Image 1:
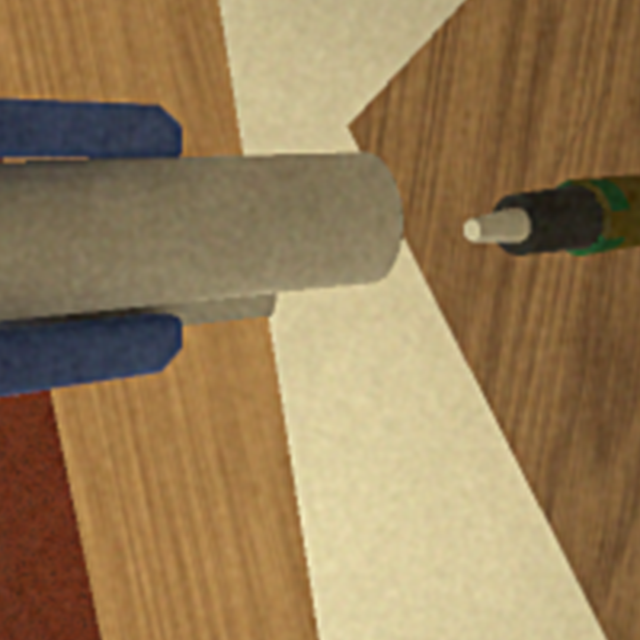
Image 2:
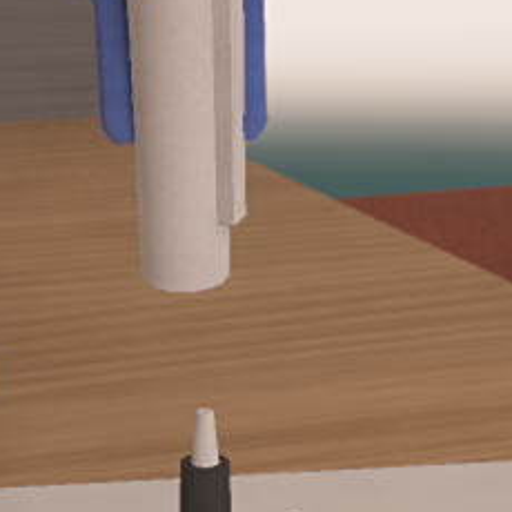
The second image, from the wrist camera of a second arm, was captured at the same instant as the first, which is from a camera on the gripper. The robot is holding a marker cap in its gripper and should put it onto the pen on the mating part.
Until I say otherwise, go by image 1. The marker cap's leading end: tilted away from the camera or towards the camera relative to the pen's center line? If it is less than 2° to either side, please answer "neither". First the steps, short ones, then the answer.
If it were straight, the marker cap would be seen about 46° from end-on
It's seen about 58° from end-on
Its back end leans 58 - 46 = 12° away from the camera, so its leading end points towards the camera
Answer: Towards
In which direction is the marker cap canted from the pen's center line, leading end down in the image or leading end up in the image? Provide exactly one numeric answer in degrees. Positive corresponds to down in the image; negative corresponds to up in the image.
2
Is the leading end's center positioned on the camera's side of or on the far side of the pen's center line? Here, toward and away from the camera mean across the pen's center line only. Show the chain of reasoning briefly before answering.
Image 1: leading end at (367, 217), pen at (472, 230)
Image 2: leading end at (185, 274), pen at (204, 411)
Let g be the gap along the axis, d the offset away from image 1's camera, and s the offset downward in image 1
s ≈ -2.4 mm
In image 1 it looks 9.3 mm out along the axis: 0.64 g + 0.77 d + 0.01 s = 9.3
In image 2 it looks 18.9 mm out along the axis: 0.94 g - 0.34 d + 0.02 s = 18.9
Solving: g = 18.9 mm, d = -3.6 mm
Answer: Camera's side
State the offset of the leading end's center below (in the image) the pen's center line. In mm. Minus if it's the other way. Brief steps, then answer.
Leading end at (367, 217), pen at (472, 230)
Gap along the axis ≈ 18.8 mm
Pushed straight on, it lands at (496, 204)
Its miss has a component of 22.5 px up in the image
Scale that way ≈ 9.44 px/mm
Offset = 22.5 / 9.44 = 2.4 mm
Answer: -2.4
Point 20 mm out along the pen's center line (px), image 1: (334, 246)
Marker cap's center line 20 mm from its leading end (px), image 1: (164, 230)
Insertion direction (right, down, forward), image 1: [0.77, -0.03, 0.64]
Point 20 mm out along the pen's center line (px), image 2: (204, 272)
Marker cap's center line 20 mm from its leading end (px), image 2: (181, 136)
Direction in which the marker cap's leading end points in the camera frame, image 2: [0.05, 0.87, 0.50]
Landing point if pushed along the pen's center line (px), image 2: (186, 402)
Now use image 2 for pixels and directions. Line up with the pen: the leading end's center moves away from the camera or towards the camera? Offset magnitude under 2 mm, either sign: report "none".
Towards
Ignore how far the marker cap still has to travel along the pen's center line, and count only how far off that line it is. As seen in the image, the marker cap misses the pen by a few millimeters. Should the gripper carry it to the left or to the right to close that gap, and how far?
To the right, 2.6 mm
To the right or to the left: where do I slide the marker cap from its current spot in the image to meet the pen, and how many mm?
To the right, 2.6 mm
